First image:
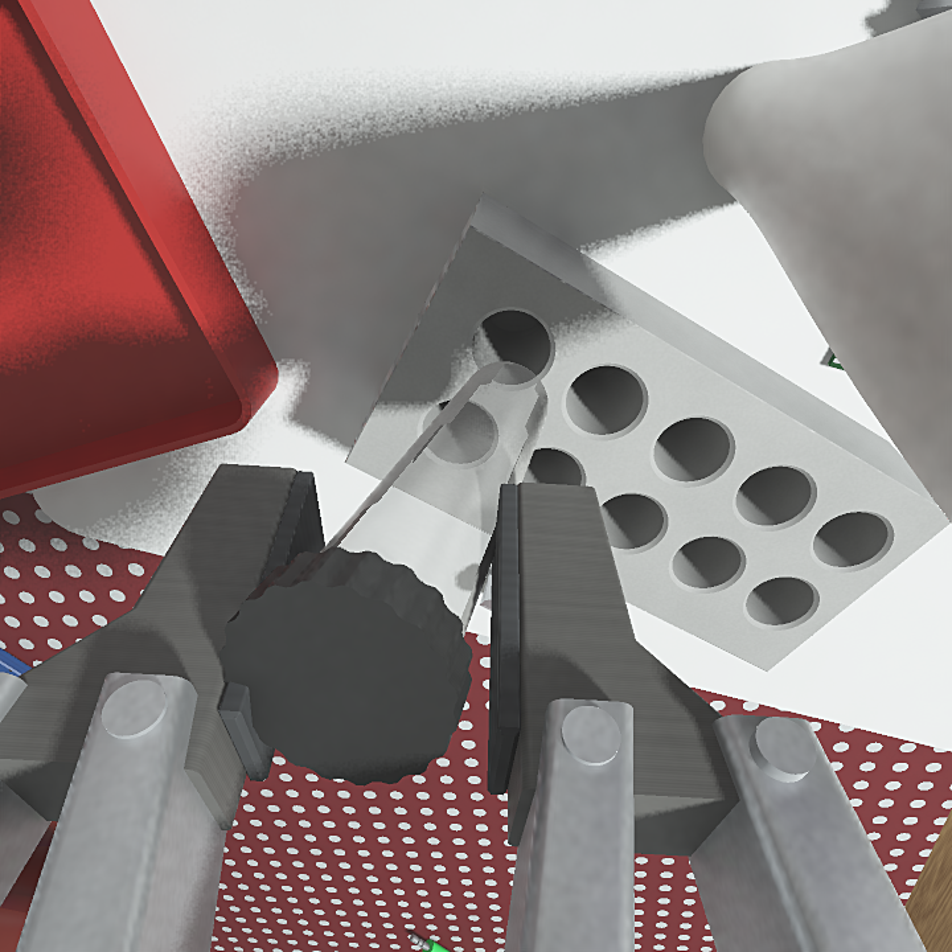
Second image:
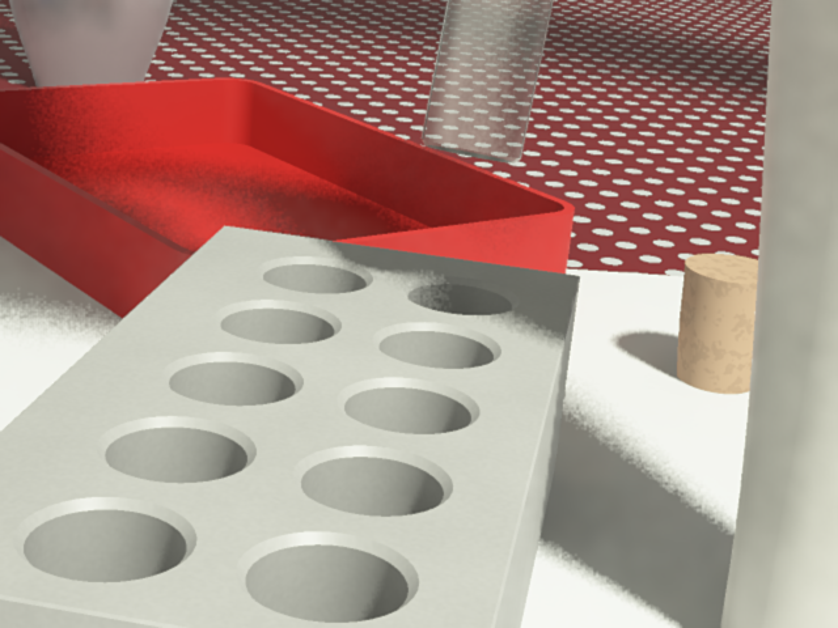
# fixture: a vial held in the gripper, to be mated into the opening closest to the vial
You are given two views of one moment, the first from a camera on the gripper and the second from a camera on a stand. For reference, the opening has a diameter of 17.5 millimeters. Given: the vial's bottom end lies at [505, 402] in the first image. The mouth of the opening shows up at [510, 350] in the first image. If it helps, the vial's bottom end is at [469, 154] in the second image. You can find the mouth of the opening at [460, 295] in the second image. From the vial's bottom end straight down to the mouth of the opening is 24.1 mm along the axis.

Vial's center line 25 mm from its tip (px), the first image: [478, 448]
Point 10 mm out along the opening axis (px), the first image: [509, 368]
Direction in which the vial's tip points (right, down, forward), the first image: [0.21, -0.39, 0.90]
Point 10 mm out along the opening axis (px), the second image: [466, 237]
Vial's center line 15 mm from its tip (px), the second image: [488, 61]
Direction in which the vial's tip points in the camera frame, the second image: [-0.19, 0.97, 0.15]
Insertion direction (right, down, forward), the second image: [-0.09, 0.94, 0.33]
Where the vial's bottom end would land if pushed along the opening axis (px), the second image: [454, 295]
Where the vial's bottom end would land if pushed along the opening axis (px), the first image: [510, 354]
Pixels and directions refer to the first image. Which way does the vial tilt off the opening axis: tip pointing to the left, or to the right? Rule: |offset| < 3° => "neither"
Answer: Right
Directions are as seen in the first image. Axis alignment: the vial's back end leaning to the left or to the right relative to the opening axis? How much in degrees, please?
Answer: Left, 8°
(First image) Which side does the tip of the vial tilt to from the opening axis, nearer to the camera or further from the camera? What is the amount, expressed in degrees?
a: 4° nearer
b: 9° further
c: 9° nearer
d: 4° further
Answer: b
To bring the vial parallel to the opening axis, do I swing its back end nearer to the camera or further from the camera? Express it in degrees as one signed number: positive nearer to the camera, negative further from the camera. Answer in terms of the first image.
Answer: -9
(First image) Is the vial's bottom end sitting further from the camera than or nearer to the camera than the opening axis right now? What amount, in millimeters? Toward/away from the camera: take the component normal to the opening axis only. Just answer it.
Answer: Further, 1.0 mm
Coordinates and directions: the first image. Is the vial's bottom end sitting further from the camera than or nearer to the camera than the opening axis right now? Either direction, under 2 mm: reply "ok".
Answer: ok
